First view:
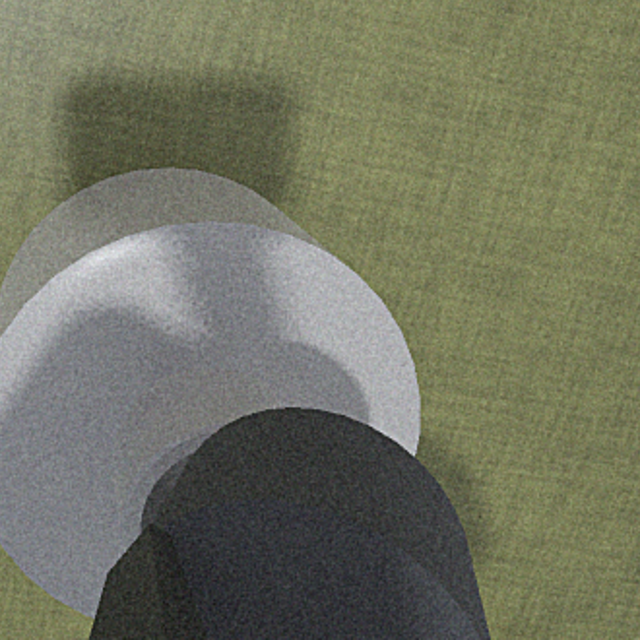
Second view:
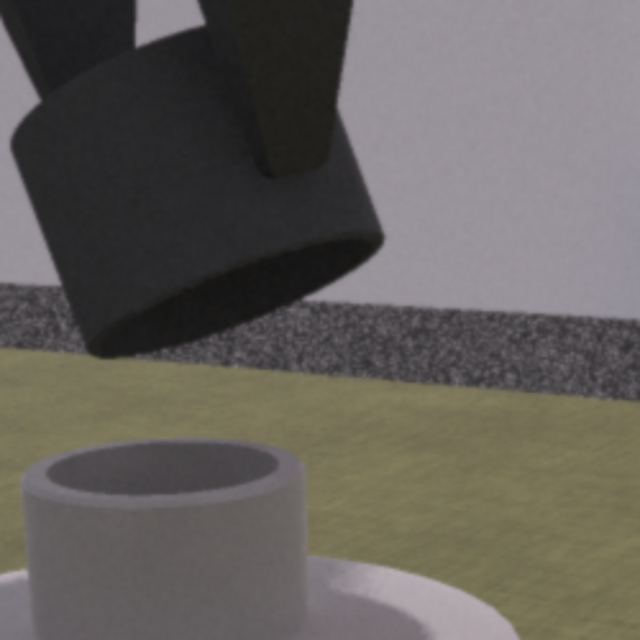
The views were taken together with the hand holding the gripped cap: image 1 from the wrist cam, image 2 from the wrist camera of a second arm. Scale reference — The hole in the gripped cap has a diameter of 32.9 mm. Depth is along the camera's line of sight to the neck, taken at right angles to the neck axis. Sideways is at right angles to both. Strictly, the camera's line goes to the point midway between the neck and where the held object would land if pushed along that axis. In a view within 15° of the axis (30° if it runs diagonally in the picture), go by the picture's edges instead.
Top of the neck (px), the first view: x=228, y=523
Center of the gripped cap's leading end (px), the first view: x=310, y=550
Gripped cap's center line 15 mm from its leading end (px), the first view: x=299, y=629
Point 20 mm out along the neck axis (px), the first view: x=266, y=634
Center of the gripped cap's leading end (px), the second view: x=236, y=299
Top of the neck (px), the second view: x=162, y=466
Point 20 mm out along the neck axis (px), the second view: x=153, y=287
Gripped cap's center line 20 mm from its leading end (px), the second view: x=174, y=131
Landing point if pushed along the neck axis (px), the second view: x=242, y=452
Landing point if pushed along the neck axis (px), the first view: x=269, y=465
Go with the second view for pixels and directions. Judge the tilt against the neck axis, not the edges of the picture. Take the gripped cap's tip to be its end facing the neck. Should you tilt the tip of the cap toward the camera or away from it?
away
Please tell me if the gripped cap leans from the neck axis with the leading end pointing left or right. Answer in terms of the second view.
Right
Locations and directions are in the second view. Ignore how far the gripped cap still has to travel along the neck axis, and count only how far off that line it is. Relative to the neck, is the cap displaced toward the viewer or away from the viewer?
Away from the viewer
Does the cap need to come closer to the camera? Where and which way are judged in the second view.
Yes.
